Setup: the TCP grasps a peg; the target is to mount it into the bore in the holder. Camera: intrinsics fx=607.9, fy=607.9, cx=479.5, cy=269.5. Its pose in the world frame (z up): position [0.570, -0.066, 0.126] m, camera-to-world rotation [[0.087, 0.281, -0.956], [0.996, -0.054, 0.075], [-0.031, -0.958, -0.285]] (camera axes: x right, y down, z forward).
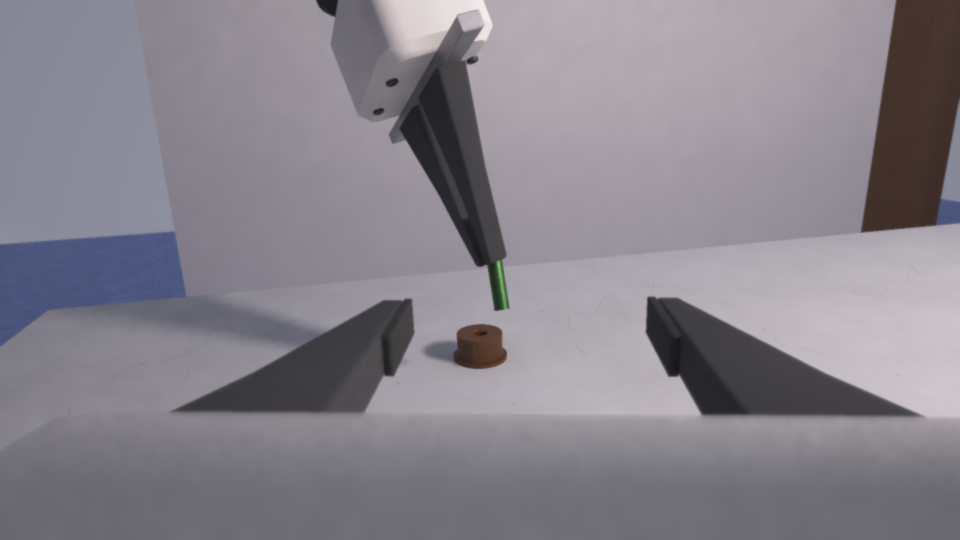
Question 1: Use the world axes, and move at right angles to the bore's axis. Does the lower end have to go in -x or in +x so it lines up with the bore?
-x

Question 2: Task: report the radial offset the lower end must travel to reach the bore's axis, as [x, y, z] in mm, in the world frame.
[-30.9, -7.7, 0.0]

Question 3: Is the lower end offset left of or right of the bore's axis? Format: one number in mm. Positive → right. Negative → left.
10.5

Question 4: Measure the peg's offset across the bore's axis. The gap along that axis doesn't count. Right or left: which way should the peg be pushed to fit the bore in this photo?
It should be pushed to the left.

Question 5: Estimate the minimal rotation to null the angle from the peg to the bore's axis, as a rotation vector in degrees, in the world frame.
[-6, 19, 0]

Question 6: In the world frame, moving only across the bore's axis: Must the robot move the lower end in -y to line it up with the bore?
yes

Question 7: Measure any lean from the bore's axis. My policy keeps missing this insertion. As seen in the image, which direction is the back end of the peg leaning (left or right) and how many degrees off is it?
Left, 7 degrees

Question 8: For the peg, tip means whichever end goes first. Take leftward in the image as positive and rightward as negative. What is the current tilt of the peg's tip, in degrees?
-7°

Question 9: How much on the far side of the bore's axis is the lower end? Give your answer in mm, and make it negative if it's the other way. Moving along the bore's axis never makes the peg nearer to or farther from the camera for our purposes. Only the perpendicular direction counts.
-30.0

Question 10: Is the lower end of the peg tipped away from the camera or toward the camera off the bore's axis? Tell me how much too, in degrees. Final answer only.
toward, 19°

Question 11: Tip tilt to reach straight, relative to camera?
19° away from the camera.

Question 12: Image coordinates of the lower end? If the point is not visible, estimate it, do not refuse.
(502, 309)

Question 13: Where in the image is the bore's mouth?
(479, 332)

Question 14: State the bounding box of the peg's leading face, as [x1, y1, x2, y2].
[494, 308, 509, 311]

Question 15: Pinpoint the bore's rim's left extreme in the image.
(472, 332)

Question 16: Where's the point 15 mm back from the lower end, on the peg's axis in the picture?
(496, 275)

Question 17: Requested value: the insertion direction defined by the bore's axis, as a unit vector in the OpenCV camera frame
[0.03, 0.96, 0.28]

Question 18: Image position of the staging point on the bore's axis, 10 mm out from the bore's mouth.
(478, 313)

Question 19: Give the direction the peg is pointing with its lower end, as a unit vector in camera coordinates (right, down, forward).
[0.15, 0.99, -0.04]

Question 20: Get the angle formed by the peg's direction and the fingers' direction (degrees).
13°

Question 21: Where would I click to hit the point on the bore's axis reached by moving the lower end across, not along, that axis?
(478, 288)

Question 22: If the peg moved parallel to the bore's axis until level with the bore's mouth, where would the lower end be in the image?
(503, 358)
